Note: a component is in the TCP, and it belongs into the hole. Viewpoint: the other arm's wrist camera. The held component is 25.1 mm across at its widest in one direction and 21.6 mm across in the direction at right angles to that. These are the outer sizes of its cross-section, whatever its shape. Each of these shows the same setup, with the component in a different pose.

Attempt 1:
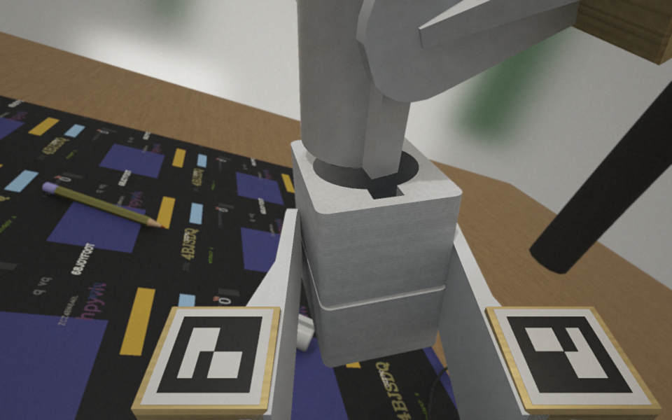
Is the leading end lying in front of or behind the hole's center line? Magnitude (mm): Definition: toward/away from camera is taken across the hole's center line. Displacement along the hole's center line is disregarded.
behind, 5.0 mm
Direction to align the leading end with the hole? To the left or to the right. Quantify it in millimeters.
right, 3.0 mm
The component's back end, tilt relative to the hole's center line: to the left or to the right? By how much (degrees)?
right, 3.6°
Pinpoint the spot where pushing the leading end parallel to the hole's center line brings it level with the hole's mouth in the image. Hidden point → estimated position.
[351, 154]

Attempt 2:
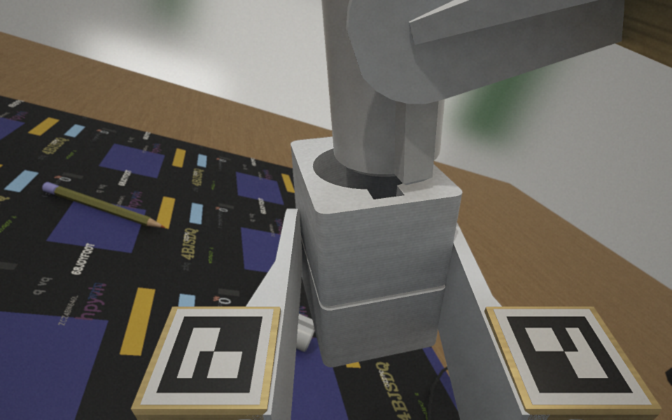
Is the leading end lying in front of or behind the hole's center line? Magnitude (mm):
behind, 1.8 mm
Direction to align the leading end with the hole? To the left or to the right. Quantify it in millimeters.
left, 4.2 mm
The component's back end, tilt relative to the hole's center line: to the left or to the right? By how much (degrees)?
left, 2.9°
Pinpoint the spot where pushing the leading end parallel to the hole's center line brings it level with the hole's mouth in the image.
[385, 161]

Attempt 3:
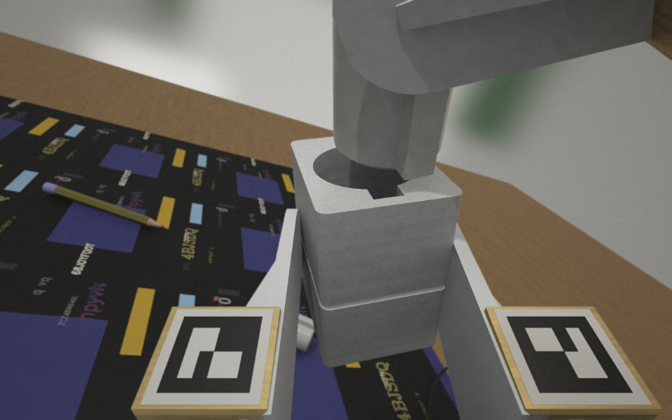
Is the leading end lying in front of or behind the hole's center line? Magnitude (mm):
behind, 1.3 mm
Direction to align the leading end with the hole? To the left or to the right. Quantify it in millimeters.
left, 4.1 mm
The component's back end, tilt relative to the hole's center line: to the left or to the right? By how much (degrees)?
right, 1.5°
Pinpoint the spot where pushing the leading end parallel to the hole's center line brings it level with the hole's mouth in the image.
[385, 161]

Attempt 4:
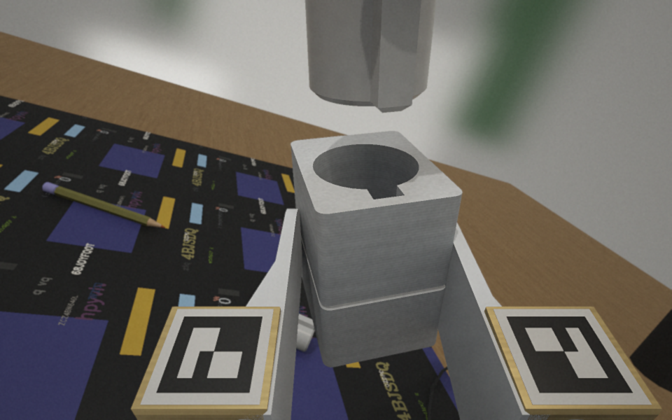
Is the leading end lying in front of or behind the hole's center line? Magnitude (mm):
0.0 mm
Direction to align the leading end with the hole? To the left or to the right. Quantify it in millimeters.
0.0 mm
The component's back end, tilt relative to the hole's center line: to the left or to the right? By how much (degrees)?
0.0°
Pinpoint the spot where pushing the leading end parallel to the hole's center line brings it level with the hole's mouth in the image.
[365, 164]

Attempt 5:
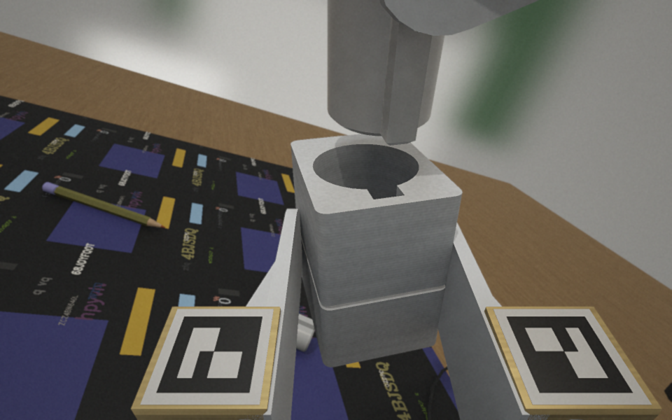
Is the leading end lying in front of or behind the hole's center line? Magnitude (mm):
behind, 7.8 mm
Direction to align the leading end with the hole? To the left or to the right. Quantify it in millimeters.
left, 2.3 mm
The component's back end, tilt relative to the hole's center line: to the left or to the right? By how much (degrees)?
right, 2.2°
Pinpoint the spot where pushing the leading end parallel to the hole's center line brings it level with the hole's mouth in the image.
[376, 149]

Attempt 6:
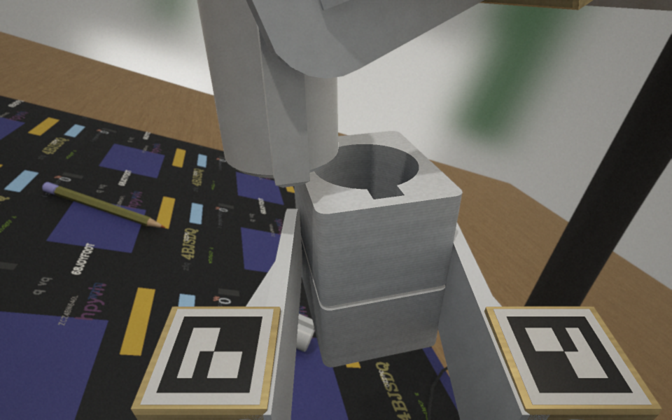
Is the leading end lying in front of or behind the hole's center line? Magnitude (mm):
in front, 3.5 mm
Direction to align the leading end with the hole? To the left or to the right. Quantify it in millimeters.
right, 16.5 mm
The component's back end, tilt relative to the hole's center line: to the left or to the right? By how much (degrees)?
0.0°
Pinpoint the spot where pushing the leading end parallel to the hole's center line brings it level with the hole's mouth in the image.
[284, 174]

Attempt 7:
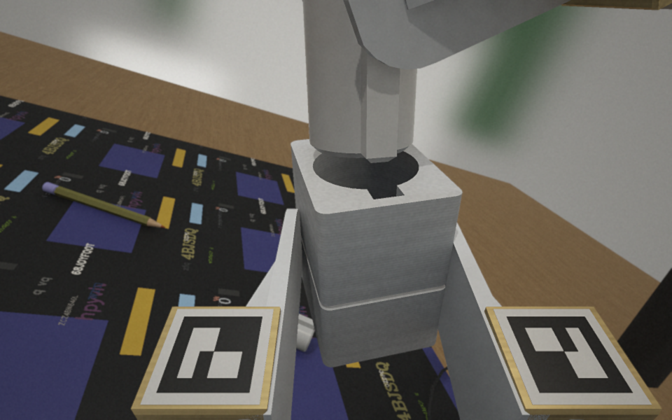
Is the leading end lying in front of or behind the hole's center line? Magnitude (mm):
behind, 3.6 mm
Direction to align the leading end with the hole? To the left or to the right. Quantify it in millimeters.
right, 1.0 mm
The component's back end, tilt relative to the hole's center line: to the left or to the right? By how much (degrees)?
left, 1.1°
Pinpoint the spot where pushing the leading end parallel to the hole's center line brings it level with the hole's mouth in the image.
[360, 156]

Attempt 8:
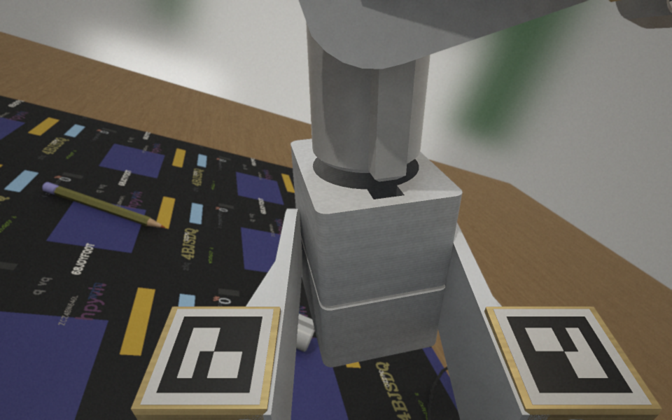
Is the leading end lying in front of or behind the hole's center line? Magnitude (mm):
0.0 mm
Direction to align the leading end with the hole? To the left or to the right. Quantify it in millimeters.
0.0 mm
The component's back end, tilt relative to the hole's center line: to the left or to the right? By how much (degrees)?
left, 0.1°
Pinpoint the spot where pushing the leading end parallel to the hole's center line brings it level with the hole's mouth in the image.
[365, 164]
